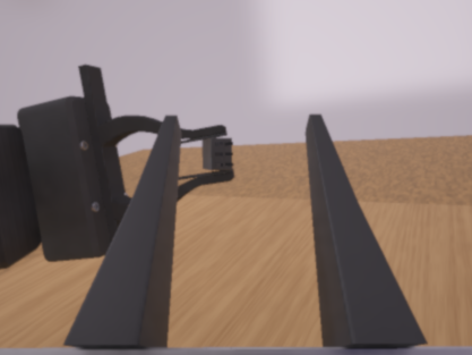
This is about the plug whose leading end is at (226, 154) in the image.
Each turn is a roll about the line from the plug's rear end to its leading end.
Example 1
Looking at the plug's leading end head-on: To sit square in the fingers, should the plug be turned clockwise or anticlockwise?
Anticlockwise
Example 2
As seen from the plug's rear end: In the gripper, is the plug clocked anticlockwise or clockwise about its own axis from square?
Anticlockwise
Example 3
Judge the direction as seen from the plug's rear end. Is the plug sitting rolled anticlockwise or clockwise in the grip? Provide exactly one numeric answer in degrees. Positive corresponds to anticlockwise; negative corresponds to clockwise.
9.3
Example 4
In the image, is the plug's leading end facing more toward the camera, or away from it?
Toward
